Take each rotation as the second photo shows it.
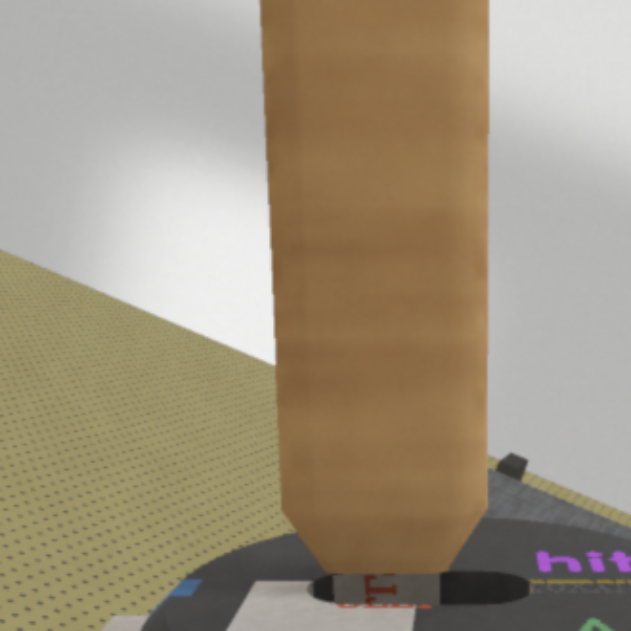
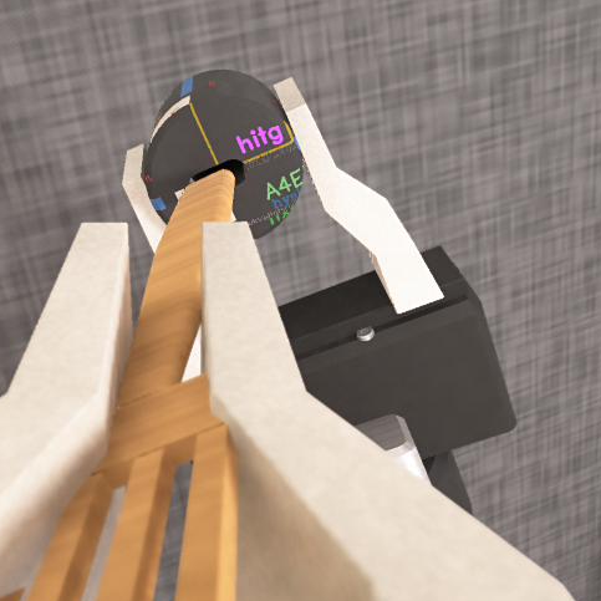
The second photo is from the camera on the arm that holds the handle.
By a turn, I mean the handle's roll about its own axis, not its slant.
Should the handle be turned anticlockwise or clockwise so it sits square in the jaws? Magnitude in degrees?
clockwise, 26°
